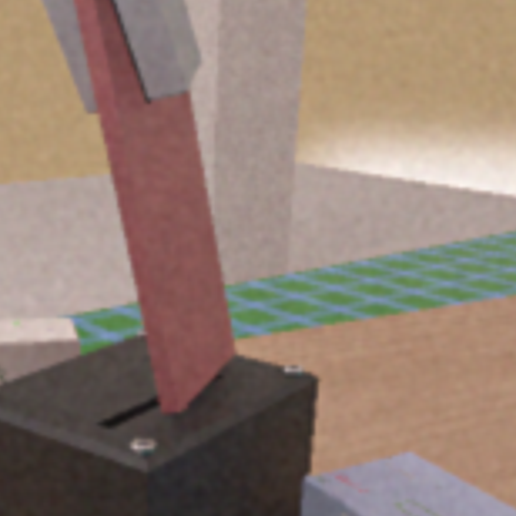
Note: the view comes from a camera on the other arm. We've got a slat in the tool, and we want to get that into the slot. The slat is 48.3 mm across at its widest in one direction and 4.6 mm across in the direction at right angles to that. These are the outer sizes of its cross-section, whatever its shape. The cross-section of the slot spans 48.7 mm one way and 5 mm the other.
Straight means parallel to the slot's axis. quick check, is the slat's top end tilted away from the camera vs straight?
yes
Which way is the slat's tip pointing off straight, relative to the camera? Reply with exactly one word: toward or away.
toward
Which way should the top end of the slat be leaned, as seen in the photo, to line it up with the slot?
Right
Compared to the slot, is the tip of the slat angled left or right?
Right.
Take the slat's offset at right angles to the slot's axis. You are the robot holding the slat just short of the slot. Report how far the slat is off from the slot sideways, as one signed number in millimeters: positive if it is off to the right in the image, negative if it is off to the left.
+10.1 mm
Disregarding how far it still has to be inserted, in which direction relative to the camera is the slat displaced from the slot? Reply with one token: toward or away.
away
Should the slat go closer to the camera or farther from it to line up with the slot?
Closer
